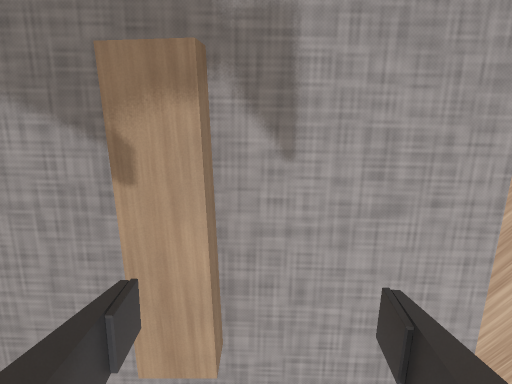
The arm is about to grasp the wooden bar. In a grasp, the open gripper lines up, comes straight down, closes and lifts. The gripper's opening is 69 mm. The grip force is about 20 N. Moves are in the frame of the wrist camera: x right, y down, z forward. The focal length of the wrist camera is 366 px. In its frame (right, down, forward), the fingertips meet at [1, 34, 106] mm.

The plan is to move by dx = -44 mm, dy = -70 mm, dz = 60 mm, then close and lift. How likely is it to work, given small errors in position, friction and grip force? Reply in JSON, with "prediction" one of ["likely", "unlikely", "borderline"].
{"prediction": "borderline"}

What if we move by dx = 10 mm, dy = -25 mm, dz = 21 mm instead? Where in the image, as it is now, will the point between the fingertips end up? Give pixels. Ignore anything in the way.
[286, 215]

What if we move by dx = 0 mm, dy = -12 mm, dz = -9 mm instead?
[258, 273]

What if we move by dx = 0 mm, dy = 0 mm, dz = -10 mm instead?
[258, 319]
